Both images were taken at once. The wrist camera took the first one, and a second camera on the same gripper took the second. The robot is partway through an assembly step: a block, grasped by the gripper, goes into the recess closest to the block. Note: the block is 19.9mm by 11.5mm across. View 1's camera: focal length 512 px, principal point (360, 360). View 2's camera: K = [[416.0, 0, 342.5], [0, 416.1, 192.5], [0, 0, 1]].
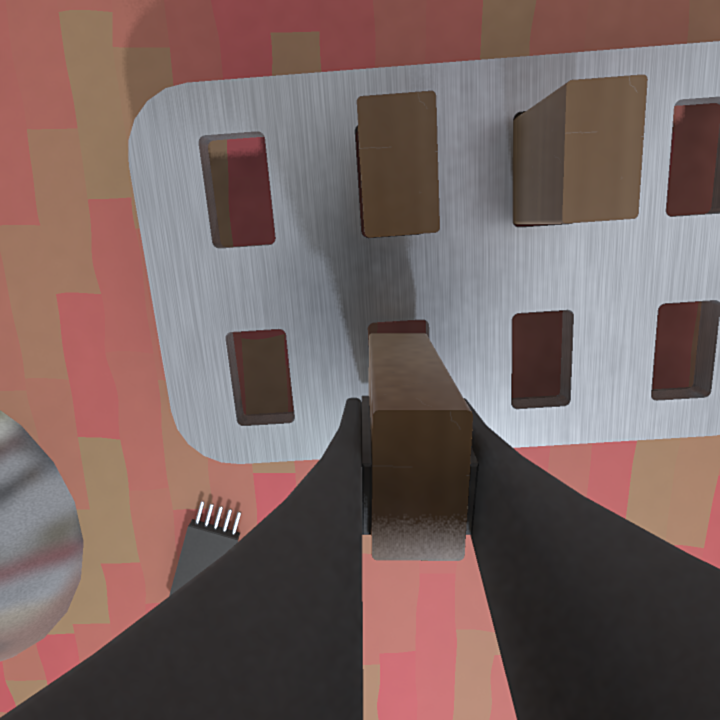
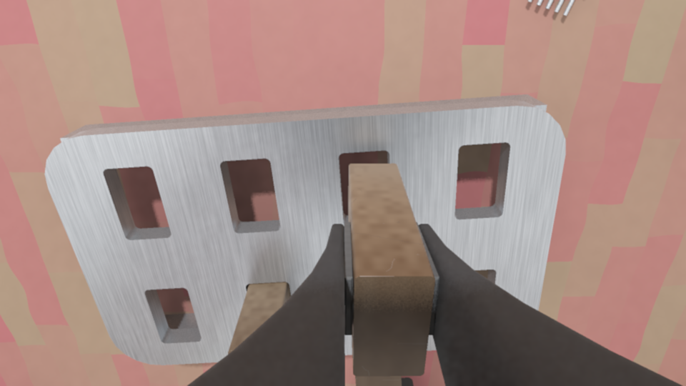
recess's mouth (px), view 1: (400, 369)
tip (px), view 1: (397, 381)
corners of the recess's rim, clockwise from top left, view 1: (367, 322), (428, 318), (432, 414), (373, 418)
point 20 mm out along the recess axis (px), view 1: (408, 400)
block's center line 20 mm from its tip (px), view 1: (405, 418)
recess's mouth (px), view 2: (365, 190)
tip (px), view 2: (371, 201)
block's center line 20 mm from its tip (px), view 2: (378, 246)
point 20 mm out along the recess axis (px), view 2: (370, 229)
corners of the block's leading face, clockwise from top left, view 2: (348, 163), (397, 163), (393, 236), (348, 236)
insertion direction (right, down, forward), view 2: [-0.01, -0.43, 0.90]
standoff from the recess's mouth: 7 mm
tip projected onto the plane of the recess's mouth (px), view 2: (369, 188)
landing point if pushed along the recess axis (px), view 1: (395, 371)
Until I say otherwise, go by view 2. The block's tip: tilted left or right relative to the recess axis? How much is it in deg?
0°
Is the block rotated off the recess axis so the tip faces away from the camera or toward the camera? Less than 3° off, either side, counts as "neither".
neither
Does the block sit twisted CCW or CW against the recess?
It sits twisted 4° CW.
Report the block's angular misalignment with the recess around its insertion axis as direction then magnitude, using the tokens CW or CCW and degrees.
CW 4
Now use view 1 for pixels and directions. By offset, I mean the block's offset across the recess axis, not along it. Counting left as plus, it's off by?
1 mm
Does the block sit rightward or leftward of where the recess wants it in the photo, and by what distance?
Leftward, 1 mm
